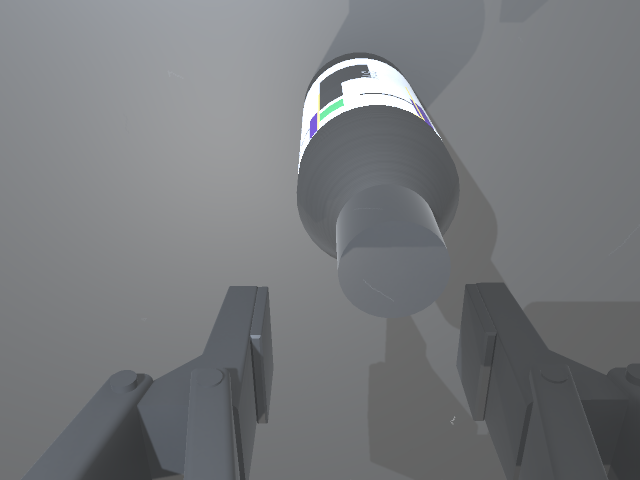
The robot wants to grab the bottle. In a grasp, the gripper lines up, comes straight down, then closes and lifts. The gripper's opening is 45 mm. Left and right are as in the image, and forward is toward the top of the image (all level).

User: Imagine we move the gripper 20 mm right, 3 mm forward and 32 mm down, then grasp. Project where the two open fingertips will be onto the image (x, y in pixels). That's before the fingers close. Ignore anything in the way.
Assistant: (347, 251) and (506, 248)

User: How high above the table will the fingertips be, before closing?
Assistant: 132 mm

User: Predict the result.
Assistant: A finger hits the bottle on the way in.

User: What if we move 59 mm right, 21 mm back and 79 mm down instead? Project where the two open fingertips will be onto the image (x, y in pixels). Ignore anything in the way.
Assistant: (446, 247) and (567, 246)

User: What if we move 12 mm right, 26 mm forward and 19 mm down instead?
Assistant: (321, 196) and (504, 193)

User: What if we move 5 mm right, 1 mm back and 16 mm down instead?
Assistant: (294, 295) and (466, 293)

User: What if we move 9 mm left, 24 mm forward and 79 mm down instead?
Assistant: (258, 132) and (391, 130)

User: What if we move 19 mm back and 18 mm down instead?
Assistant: (278, 344) and (439, 342)

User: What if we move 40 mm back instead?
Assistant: (277, 449) and (444, 447)

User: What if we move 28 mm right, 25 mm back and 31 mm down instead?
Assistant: (373, 333) and (521, 331)
